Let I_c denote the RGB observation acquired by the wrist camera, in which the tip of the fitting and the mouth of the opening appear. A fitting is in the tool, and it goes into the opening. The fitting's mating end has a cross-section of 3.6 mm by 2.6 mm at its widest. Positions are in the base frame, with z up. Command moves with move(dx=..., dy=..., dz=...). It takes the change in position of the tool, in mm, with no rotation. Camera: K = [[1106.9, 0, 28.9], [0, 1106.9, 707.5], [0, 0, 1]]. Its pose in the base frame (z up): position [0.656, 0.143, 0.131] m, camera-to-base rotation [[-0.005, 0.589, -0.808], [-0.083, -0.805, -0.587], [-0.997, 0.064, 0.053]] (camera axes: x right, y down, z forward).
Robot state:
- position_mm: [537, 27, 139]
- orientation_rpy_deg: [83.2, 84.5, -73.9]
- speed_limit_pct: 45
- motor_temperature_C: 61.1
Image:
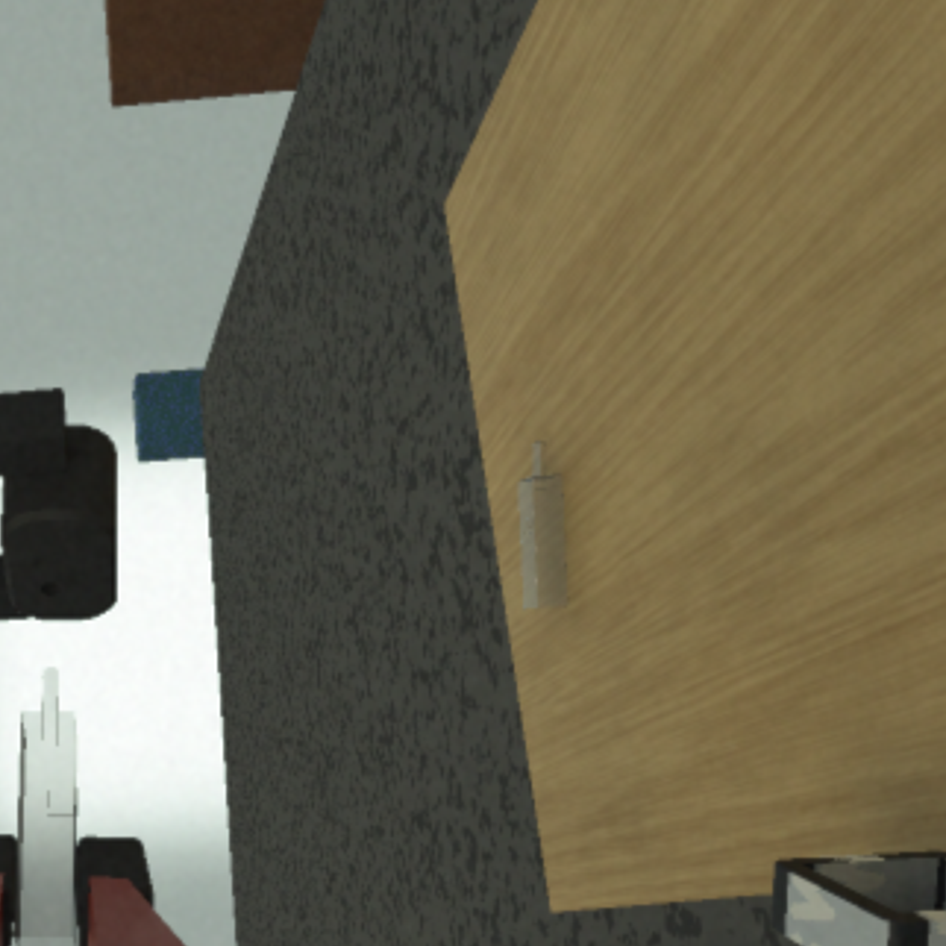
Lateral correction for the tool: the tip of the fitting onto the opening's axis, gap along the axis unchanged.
move(dx=0, dy=0, dz=0)
